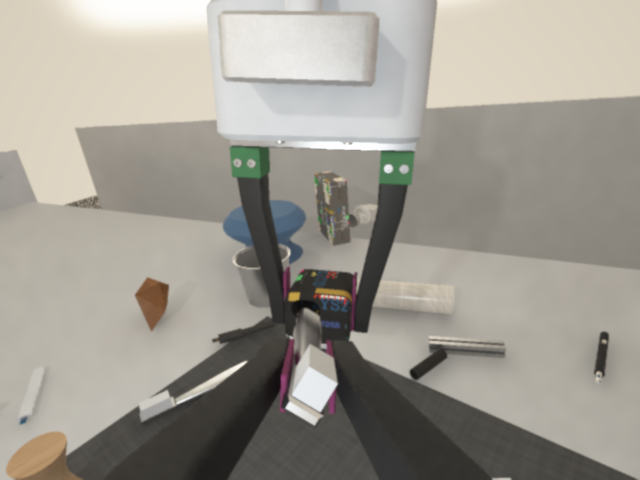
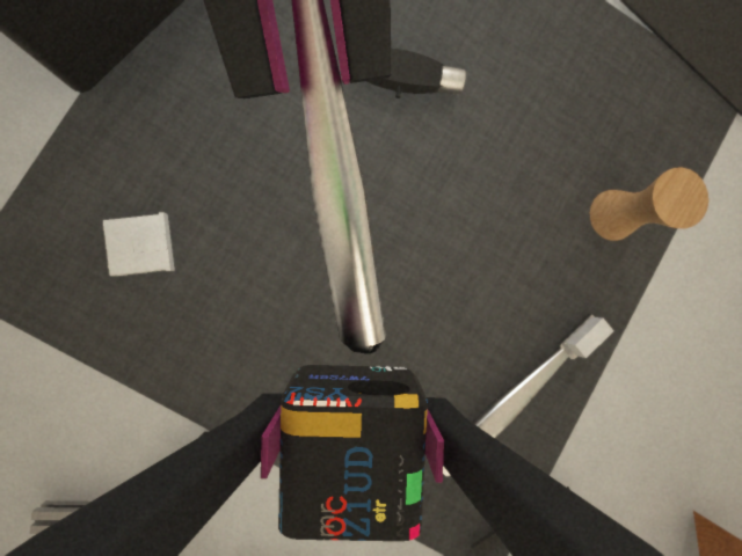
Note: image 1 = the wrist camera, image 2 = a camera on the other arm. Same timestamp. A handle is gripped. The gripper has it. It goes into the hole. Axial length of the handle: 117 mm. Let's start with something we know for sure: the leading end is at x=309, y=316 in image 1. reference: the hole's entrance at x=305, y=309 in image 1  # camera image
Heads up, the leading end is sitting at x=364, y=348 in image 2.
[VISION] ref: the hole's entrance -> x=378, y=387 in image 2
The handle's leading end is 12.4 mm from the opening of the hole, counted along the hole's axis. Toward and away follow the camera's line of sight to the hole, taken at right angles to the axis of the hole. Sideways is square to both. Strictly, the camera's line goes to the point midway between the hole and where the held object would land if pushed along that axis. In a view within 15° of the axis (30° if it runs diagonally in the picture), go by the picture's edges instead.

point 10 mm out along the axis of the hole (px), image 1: x=301, y=317
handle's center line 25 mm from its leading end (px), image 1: x=308, y=327
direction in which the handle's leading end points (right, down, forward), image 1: [-0.01, -0.01, 1.00]
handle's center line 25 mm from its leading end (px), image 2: x=351, y=268
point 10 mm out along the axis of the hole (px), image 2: x=380, y=354
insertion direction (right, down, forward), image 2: [-0.04, 1.00, 0.07]
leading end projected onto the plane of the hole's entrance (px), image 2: x=362, y=390
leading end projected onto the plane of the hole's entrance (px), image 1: x=313, y=306
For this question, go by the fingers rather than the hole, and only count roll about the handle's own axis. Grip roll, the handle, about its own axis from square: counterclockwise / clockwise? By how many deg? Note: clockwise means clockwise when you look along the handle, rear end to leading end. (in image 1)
29 degrees clockwise
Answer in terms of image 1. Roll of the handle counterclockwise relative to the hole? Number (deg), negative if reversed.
-29
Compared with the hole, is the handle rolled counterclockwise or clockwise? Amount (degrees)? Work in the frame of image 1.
29 degrees clockwise
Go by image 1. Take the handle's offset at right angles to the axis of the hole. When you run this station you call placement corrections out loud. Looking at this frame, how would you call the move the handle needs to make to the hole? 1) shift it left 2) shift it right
1
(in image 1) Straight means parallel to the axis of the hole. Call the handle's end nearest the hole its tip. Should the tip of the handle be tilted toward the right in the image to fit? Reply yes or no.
yes
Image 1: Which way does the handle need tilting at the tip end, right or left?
Right
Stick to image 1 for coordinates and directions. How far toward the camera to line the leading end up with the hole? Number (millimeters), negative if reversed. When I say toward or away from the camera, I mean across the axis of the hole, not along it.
-4.1
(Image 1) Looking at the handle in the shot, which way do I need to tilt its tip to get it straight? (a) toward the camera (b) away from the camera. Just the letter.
a
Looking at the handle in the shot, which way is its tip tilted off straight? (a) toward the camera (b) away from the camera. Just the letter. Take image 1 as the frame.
b
